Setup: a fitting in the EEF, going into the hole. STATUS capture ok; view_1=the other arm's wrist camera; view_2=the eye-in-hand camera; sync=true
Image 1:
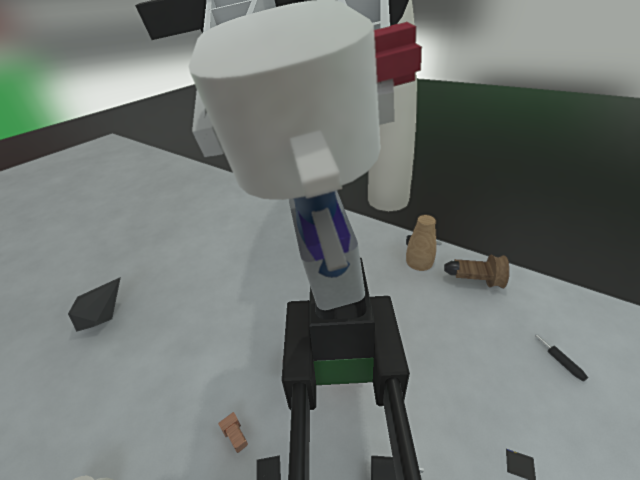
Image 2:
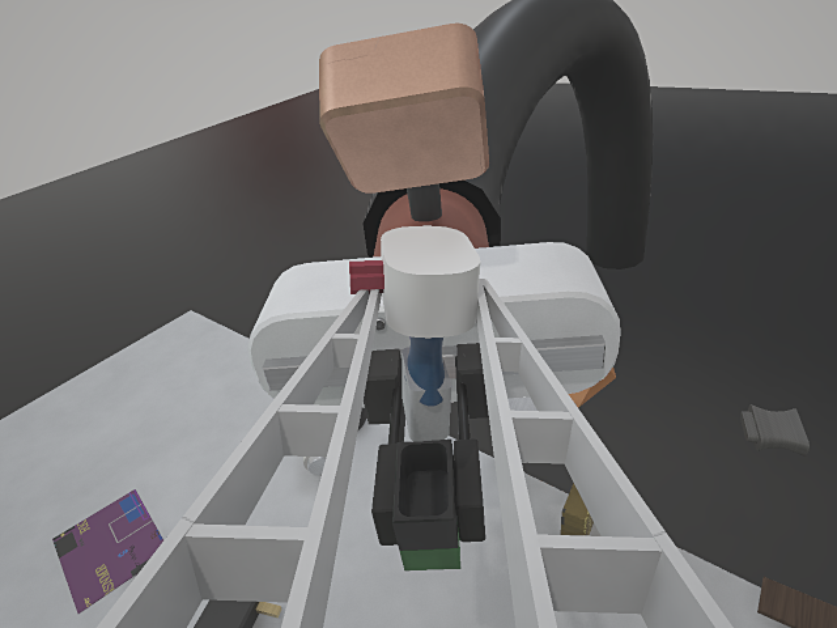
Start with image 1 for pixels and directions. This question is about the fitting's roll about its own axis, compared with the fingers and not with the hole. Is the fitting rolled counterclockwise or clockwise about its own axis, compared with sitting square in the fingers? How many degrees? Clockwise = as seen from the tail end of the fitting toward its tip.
counterclockwise, 9.0°
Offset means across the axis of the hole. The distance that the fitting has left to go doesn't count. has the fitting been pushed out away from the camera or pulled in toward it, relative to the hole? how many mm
pulled in toward the camera, 9.0 mm
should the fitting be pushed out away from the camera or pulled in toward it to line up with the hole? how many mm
pushed out away from the camera, 9.0 mm
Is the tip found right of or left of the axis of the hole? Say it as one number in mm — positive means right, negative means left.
-1.2
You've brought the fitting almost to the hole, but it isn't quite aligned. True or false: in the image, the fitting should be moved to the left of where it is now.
False
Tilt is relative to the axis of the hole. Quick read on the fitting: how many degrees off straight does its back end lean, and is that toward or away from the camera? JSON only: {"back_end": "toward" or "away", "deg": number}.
{"back_end": "toward", "deg": 11.0}
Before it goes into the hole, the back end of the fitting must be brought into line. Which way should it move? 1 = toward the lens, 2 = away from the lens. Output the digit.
2
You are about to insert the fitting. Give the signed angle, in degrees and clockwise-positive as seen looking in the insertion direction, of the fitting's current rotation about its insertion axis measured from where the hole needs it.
-9.0°
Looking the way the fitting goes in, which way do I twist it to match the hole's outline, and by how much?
Clockwise, 9.0°
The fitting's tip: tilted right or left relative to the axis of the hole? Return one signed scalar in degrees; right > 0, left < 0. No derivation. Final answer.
6.6
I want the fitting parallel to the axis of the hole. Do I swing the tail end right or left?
right
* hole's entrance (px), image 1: x=338, y=286
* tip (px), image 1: x=332, y=271
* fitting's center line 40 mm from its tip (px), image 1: x=286, y=79
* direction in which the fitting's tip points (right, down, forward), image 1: [0.18, 0.70, 0.69]
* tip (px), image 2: x=424, y=417
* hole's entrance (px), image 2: x=423, y=477
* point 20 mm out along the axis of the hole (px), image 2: x=414, y=426
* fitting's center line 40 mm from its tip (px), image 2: x=427, y=272
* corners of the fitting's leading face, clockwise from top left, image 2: x=402, y=397, x=436, y=394, x=448, y=439, x=410, y=442
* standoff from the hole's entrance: 12.9 mm
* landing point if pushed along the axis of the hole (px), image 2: x=429, y=448
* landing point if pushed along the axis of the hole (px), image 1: x=334, y=313
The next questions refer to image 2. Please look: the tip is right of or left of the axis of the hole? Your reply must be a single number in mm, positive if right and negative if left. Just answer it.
2.7
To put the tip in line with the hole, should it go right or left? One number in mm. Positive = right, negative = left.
-2.7
